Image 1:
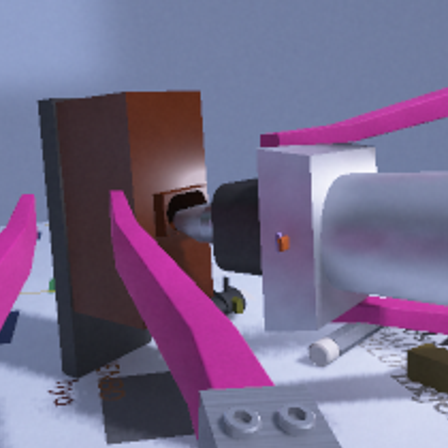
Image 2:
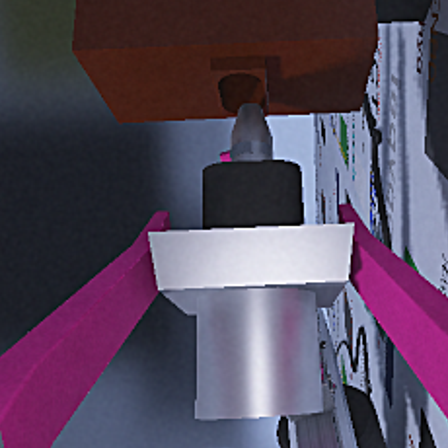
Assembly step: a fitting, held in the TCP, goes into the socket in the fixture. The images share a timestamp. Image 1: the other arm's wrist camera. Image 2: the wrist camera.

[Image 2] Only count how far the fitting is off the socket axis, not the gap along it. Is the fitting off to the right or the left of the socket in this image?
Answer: The right

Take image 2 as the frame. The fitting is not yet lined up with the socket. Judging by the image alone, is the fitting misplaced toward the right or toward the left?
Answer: Toward the right

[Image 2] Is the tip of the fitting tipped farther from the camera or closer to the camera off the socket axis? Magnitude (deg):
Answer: 0°

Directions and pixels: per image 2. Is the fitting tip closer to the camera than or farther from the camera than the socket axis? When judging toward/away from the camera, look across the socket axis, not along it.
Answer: Farther

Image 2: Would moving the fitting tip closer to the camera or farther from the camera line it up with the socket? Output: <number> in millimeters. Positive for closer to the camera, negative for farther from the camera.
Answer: 6.7

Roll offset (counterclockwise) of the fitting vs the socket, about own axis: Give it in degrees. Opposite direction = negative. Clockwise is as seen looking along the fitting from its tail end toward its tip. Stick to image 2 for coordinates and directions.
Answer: -1
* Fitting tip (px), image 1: [184, 219]
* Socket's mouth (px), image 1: [187, 210]
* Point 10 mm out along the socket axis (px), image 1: [207, 211]
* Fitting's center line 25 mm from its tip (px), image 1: [237, 222]
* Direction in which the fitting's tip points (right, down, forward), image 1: [-0.71, 0.00, 0.71]
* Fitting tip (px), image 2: [251, 112]
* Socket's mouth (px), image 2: [242, 95]
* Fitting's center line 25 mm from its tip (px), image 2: [253, 178]
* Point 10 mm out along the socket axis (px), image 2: [242, 121]
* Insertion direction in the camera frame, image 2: [-0.05, -0.94, 0.33]
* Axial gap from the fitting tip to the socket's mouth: 3.3 mm
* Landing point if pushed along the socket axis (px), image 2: [250, 104]
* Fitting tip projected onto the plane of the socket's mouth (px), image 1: [178, 218]

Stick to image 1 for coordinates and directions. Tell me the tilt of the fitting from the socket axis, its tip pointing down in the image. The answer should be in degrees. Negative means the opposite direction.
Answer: 0

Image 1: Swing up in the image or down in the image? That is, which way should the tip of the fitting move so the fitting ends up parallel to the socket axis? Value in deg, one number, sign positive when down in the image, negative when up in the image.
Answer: 0
